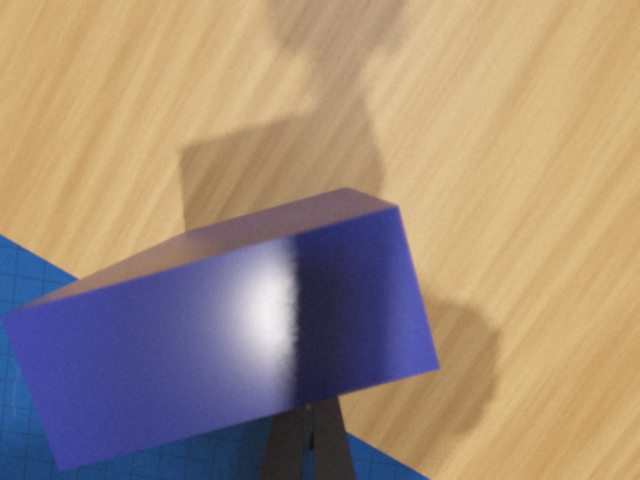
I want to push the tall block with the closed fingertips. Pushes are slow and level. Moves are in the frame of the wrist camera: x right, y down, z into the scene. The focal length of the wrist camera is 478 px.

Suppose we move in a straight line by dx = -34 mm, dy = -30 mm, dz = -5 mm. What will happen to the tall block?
It slides, and turns clockwise by about 20° (seen from above).

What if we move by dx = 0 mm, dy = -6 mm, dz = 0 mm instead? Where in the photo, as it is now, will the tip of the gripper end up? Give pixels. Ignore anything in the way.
(308, 378)

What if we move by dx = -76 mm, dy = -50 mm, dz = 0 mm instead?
(48, 226)
